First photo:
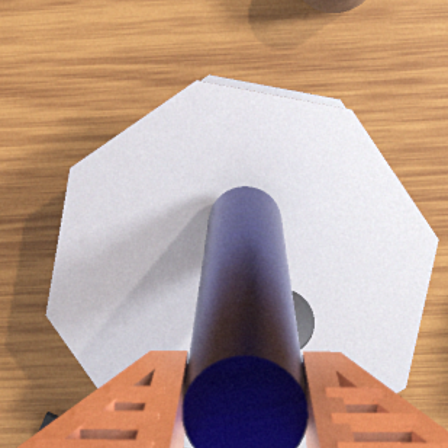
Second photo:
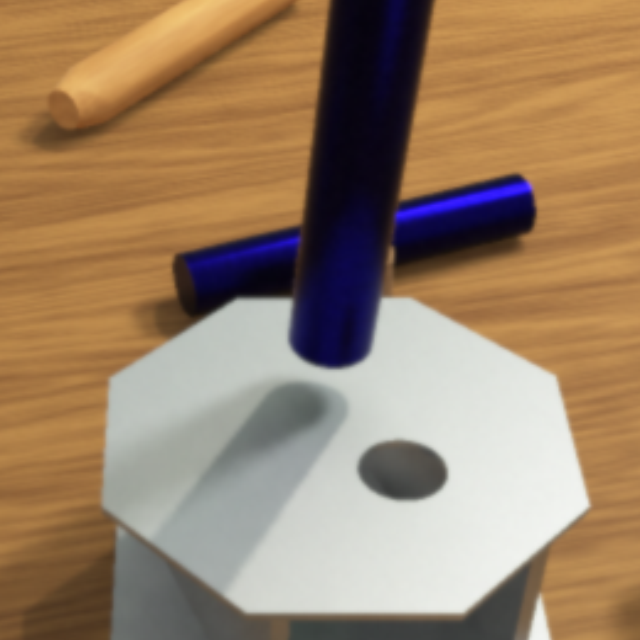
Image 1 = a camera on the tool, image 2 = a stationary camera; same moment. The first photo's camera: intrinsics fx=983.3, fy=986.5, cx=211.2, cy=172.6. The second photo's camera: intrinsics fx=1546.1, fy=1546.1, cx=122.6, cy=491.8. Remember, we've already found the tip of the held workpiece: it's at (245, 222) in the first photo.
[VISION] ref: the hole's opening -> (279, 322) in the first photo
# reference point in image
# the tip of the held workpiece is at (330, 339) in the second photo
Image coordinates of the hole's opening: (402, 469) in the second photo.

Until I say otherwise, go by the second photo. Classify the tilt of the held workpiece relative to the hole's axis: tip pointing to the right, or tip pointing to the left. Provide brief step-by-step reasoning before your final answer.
Tip at (330, 339)
50 mm back along its center line: (370, 72)
If it were straight, that would be at (351, 57)
The difference has a component of 21.1 px to the right
At about 7.27 px/mm, that's 21.1 / 7.27 = 2.9 mm
Its rear end leans asin(2.9 / 50) = 3° that way, so its tip points to the left
Final answer: left

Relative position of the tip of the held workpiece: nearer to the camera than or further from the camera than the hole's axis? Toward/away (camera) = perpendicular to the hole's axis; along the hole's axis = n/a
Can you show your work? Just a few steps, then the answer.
The second photo: tip at (330, 339), hole at (402, 469)
The first photo: tip at (245, 222), hole at (279, 322)
Let g be the gap along the axis, d the offset away from the second photo's camera, and s the offset to the right in the second photo
s ≈ -13.4 mm
In the second photo it looks 19.6 mm out along the axis: 0.73 g + 0.68 d + 0.03 s = 19.6
In the first photo it looks -18.6 mm out along the axis: 0.28 g - 0.91 d + 0.32 s = -18.6
Solving: g = 9.9 mm, d = 18.8 mm
Final answer: further

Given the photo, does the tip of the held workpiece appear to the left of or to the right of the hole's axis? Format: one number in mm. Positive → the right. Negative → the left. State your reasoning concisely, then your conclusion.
Tip at (330, 339), hole at (402, 469)
Gap along the axis ≈ 9.8 mm
Pushed straight in, it lands at (326, 385)
Its miss has a component of 83.7 px to the left
Scale that way ≈ 6.26 px/mm
Offset = 83.7 / 6.26 = 13.4 mm
Final answer: -13.4

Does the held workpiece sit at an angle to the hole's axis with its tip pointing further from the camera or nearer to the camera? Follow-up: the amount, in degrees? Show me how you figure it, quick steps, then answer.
Tip at (330, 339)
50 mm back along its center line: (370, 72)
If it were straight, that would be at (351, 57)
The difference has a component of 12.3 px nearer to the camera
At about 3.59 px/mm, that's 12.3 / 3.59 = 3.4 mm
Its rear end leans asin(3.4 / 50) = 4° that way, so its tip points further from the camera
Final answer: 4° further
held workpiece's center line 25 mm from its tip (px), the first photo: (245, 262)
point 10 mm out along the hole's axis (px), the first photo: (279, 337)
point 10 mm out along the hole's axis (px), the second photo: (408, 421)
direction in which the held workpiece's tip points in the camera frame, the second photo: [-0.01, 0.66, 0.75]
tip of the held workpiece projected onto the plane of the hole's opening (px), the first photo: (246, 213)
